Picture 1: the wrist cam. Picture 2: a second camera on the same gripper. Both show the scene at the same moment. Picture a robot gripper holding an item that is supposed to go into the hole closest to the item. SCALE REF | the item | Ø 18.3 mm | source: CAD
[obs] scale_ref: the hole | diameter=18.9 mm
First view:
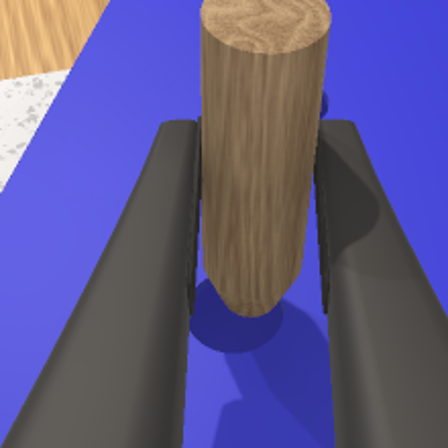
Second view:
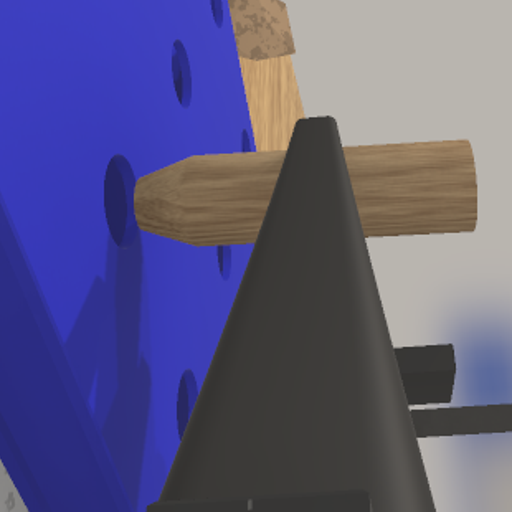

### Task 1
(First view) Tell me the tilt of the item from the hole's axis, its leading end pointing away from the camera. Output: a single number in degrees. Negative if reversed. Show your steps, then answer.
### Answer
If it were straight, the item would be seen about 36° from end-on
It's seen about 36° from end-on
Its rear end leans 36 - 36 = 0°
Final answer: 0

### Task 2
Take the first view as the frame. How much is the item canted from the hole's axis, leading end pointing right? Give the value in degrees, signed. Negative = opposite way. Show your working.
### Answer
Leading end at (250, 293)
50 mm back along its center line: (261, 97)
If it were straight, that would be at (247, 97)
The difference has a component of 13.5 px right
At about 6.56 px/mm, that's 13.5 / 6.56 = 2.1 mm
Its rear end leans asin(2.1 / 50) = 2° that way, so its leading end points left
Final answer: -2
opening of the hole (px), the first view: (234, 310)
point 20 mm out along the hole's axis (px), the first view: (232, 243)
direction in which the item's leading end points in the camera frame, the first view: [-0.05, 0.74, 0.68]
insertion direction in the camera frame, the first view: [-0.01, 0.74, 0.68]
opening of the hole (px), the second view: (122, 201)
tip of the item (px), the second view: (142, 203)
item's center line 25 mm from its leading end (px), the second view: (265, 197)
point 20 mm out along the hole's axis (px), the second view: (222, 192)
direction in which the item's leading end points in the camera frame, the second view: [-1.00, 0.06, 0.04]
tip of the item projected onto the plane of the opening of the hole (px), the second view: (129, 205)
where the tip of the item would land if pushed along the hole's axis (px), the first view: (250, 302)
